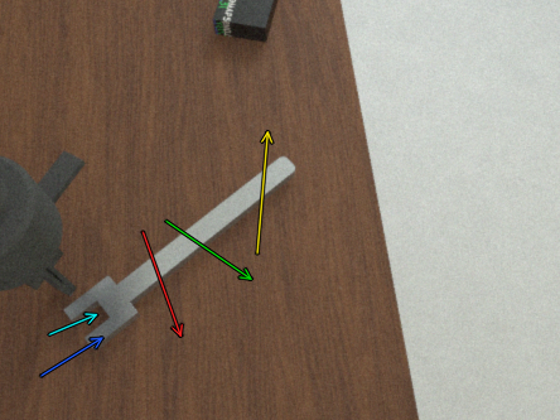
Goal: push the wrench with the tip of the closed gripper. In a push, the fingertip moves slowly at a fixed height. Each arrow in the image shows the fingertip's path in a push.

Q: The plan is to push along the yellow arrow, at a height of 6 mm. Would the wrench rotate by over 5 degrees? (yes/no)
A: yes
